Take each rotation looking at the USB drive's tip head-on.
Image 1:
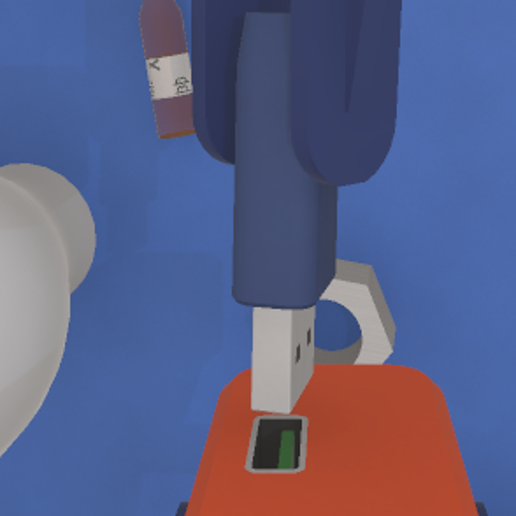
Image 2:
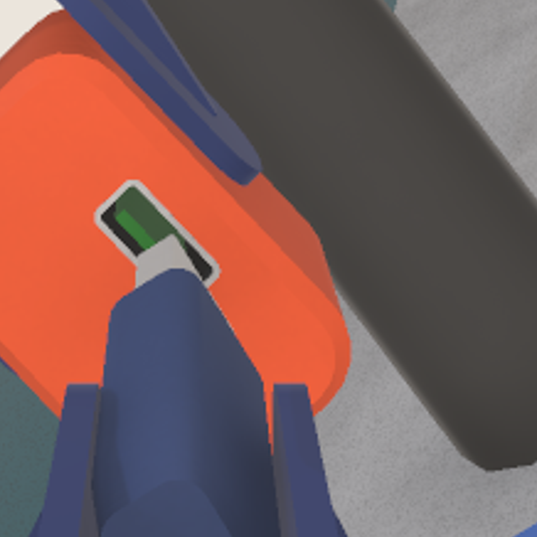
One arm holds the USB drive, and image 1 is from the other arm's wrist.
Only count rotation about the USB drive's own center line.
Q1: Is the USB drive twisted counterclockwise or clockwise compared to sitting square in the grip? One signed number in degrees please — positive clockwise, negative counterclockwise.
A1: +32
